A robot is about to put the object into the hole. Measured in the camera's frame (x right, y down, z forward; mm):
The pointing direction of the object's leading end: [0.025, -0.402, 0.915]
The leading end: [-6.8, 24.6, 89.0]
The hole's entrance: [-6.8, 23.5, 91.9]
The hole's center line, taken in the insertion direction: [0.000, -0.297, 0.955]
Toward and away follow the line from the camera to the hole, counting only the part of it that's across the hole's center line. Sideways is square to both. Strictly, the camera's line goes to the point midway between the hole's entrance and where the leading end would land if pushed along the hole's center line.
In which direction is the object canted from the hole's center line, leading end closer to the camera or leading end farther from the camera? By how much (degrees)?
7 degrees closer

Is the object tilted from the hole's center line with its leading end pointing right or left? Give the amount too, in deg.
1 degree right

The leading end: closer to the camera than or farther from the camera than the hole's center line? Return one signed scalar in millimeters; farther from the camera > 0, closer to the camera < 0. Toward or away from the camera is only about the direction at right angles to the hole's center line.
0.2
